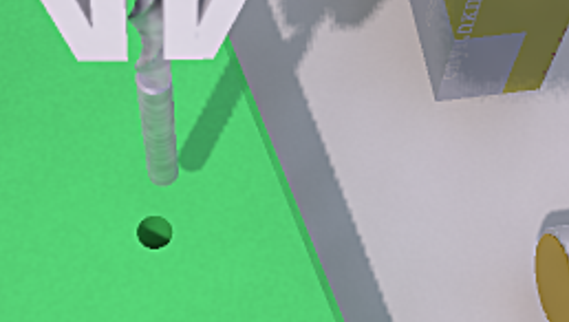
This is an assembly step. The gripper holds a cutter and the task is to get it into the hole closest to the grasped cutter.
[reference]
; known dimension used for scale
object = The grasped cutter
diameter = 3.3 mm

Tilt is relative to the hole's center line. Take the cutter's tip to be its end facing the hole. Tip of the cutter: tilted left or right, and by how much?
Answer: Right by 2°

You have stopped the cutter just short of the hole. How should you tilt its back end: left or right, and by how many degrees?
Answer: Right, 2°

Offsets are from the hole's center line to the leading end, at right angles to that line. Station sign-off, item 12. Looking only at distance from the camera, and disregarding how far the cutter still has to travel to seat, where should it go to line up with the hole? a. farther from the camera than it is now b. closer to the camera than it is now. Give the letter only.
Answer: b

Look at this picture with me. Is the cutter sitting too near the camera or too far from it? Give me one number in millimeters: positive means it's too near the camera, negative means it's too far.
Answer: -3 mm

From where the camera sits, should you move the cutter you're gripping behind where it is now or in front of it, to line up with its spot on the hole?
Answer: In front

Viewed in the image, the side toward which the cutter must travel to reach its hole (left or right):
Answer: Left

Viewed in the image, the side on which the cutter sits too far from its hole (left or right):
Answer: Right
